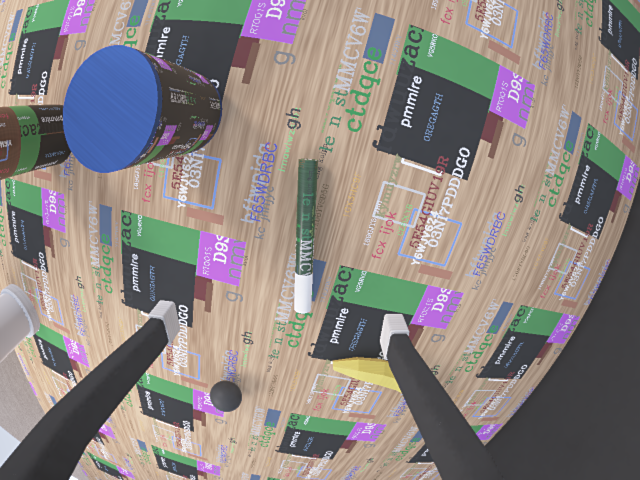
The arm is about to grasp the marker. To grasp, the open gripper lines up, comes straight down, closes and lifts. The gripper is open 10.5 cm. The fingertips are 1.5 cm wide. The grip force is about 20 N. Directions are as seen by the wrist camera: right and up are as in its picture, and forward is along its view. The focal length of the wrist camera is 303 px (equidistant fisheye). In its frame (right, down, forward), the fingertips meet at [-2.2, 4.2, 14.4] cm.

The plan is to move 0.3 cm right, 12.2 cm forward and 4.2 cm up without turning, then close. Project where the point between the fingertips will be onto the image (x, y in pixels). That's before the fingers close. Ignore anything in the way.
[298, 239]

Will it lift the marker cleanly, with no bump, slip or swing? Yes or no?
Yes
